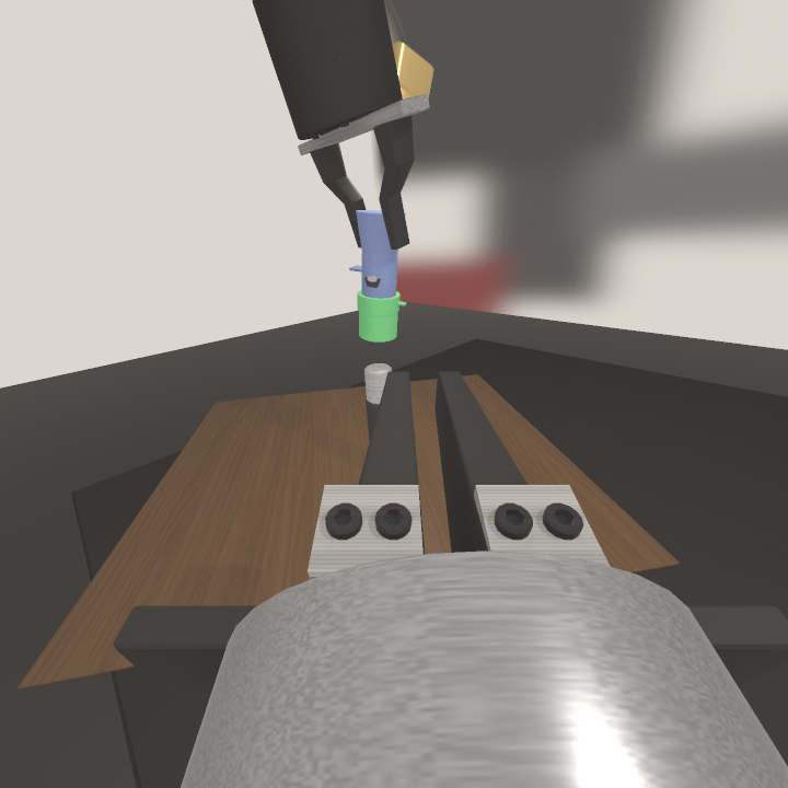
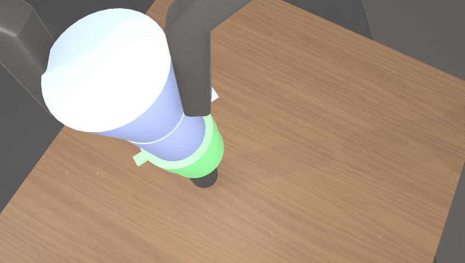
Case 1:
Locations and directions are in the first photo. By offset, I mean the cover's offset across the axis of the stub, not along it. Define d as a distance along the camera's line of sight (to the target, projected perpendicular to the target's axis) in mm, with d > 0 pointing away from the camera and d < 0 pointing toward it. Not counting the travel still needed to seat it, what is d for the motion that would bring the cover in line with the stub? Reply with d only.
-6.4

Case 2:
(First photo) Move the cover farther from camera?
No

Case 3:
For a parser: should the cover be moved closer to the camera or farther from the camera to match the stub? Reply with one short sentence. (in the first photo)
It should be moved closer to the camera.

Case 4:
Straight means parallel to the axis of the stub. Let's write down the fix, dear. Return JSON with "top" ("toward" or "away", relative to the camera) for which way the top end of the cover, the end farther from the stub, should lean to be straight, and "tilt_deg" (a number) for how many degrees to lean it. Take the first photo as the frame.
{"top": "away", "tilt_deg": 7.0}

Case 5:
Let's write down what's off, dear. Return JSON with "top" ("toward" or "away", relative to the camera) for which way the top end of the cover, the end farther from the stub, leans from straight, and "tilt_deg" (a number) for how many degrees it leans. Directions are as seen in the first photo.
{"top": "toward", "tilt_deg": 7.0}

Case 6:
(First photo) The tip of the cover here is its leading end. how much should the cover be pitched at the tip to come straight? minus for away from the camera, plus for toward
+7.0°

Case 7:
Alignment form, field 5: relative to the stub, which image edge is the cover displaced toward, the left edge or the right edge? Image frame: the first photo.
Right edge

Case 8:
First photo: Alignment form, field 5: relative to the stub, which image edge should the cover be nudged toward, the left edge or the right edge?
Left edge

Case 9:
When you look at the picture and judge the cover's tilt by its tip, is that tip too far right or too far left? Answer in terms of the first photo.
The tip is too far left.

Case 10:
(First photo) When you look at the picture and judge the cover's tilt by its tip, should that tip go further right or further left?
The tip should go further right.

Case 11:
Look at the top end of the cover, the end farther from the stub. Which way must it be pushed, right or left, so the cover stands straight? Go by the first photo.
Left
